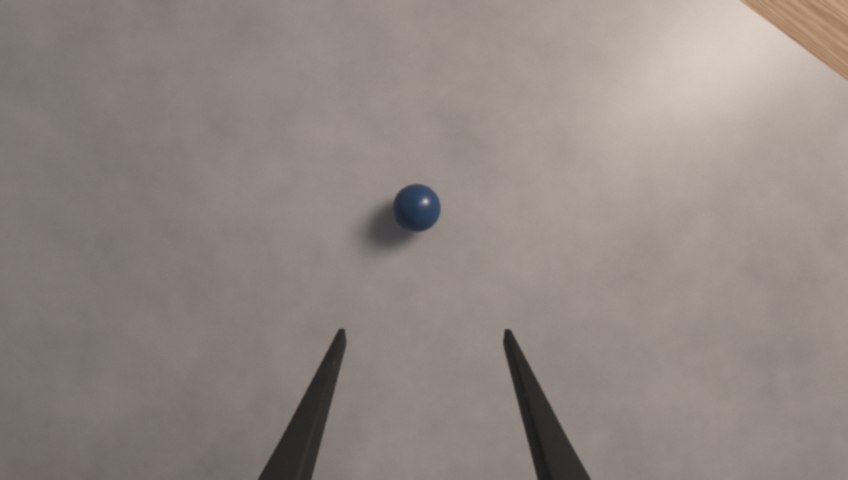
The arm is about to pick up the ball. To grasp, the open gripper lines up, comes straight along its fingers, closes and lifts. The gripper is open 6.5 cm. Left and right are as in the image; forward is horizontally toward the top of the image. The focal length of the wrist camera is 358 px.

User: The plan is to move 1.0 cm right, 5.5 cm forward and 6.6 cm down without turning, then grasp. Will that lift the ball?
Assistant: No.

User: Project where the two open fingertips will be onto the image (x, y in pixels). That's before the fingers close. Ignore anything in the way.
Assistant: [387, 215] and [496, 215]

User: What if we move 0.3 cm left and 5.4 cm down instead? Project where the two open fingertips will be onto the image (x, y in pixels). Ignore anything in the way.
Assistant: [360, 311] and [476, 311]

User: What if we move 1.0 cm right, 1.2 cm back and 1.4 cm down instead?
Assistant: [374, 355] and [518, 355]

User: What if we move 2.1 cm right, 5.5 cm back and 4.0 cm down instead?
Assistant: [402, 421] and [527, 422]

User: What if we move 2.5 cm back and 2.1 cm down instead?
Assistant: [355, 376] and [494, 377]

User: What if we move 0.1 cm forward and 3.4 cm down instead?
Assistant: [360, 316] and [489, 317]

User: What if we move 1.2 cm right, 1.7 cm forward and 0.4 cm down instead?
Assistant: [375, 292] and [528, 293]

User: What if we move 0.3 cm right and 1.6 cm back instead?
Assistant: [354, 373] and [512, 374]
